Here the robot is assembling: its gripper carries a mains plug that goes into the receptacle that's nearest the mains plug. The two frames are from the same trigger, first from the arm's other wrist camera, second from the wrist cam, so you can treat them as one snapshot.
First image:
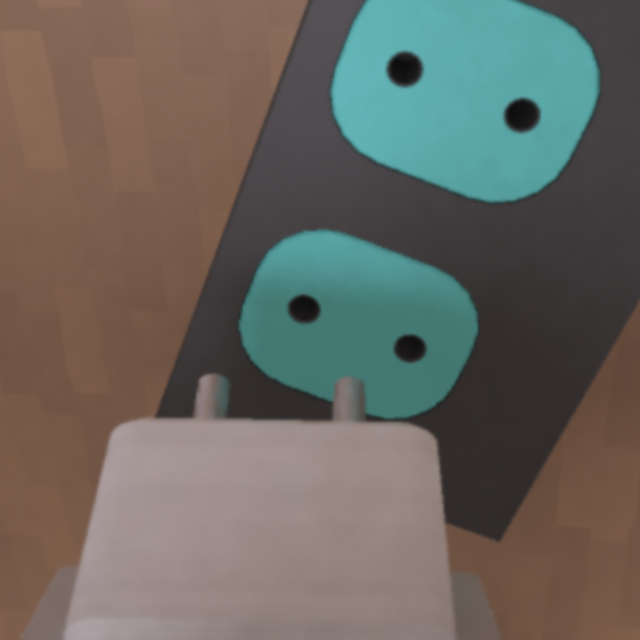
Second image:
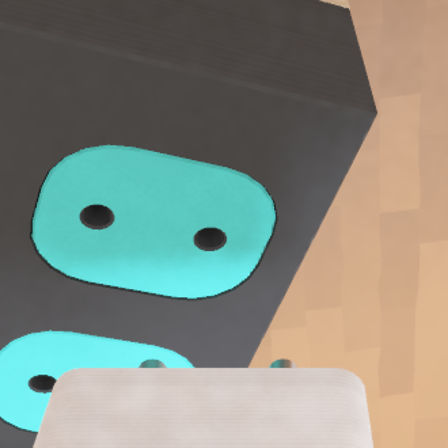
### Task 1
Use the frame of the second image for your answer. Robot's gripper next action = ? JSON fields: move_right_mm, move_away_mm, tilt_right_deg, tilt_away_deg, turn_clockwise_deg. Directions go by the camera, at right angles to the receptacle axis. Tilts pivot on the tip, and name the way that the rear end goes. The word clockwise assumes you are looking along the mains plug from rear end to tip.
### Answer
{"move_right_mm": -9.7, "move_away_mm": -4.6, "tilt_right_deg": 5, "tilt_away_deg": 16, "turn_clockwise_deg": 19}
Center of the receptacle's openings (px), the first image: (357, 329)
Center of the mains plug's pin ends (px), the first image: (282, 383)
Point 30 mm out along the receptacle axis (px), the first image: (345, 438)
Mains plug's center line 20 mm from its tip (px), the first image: (274, 506)
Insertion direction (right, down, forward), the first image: [0.07, -0.37, 0.93]
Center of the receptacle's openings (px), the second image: (154, 228)
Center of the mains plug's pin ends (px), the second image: (218, 369)
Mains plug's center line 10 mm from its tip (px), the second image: (214, 413)
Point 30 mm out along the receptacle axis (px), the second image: (149, 378)
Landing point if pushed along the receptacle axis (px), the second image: (213, 247)
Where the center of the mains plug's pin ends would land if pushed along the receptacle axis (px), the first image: (301, 298)
